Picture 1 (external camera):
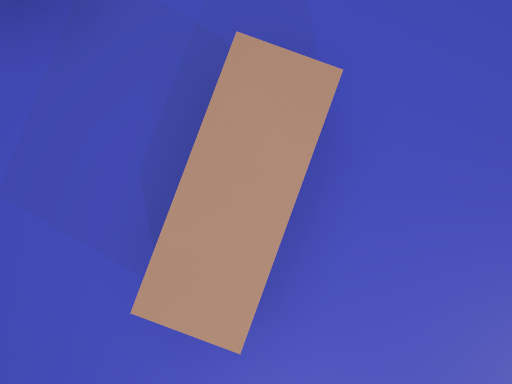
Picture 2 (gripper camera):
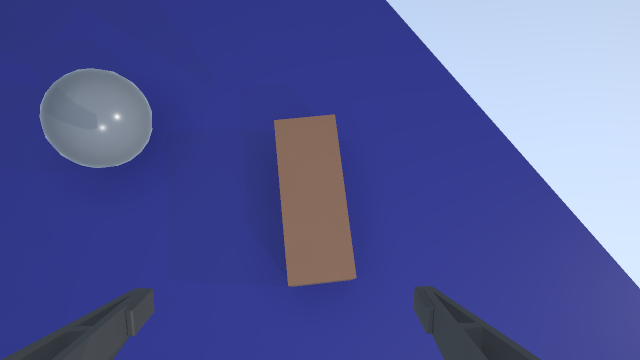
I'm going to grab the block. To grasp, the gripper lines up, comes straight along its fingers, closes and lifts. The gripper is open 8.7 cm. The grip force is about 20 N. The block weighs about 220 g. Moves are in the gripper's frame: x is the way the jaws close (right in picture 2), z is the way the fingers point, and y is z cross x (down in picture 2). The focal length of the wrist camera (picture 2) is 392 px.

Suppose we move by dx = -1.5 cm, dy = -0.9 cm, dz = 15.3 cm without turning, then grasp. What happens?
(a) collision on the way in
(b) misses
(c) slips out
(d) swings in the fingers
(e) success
a

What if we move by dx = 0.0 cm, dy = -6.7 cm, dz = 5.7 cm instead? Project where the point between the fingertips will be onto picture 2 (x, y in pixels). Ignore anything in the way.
(291, 102)

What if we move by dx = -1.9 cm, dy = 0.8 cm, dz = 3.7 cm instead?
(246, 276)

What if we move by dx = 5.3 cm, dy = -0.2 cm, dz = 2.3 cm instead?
(422, 265)

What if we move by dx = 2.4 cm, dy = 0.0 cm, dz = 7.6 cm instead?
(341, 232)

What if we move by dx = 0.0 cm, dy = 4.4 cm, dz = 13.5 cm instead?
(299, 269)

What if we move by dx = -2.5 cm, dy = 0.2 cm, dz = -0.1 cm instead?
(210, 305)
